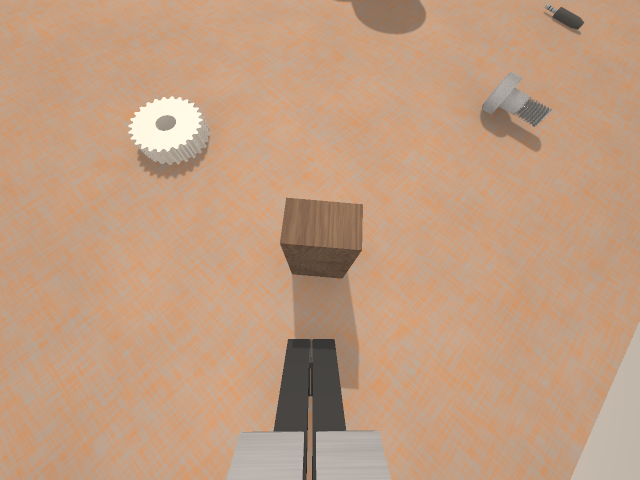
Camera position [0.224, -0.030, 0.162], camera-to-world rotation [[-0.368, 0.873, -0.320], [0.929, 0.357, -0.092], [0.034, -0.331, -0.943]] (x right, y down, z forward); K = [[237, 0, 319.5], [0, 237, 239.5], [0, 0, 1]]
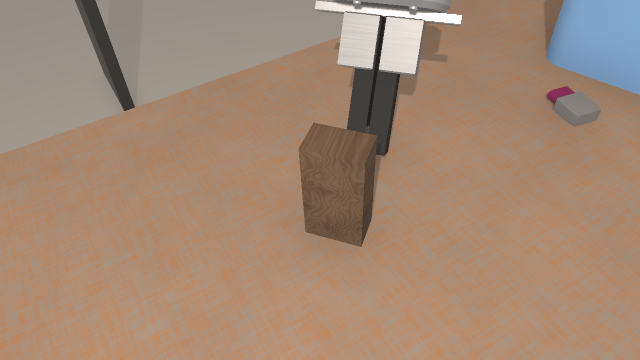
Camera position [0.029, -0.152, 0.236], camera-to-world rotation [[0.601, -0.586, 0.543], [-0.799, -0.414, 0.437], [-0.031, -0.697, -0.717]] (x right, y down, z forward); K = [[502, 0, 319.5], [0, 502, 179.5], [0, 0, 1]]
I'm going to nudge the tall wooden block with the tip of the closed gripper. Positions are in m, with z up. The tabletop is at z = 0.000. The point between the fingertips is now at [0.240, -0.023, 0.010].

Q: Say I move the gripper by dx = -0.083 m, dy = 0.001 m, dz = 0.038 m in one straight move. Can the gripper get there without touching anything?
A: No
